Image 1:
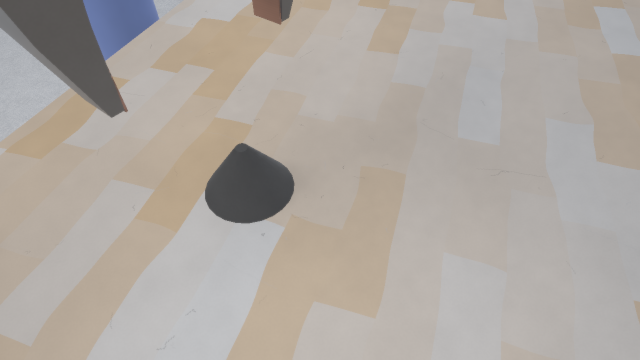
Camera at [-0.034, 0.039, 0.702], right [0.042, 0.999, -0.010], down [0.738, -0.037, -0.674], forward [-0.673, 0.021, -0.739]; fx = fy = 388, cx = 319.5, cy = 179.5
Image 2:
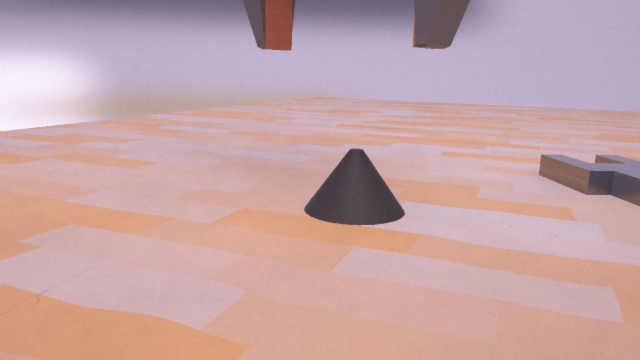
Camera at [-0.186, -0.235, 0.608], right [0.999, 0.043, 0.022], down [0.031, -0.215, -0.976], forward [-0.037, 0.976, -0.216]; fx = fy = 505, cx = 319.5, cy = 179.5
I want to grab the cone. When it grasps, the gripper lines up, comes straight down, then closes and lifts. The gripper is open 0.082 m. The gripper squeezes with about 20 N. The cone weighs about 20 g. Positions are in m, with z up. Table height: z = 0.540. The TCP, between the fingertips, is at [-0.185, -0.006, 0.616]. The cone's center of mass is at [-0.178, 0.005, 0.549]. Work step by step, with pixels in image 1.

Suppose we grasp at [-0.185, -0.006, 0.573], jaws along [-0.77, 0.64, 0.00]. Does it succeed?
Open fingertips: [153, 180] and [275, 94]
Their height above the table: 0.033 m
Way in: clear.
Between the pads: nothing. They close 0.005 m short of it.
Answer: No.
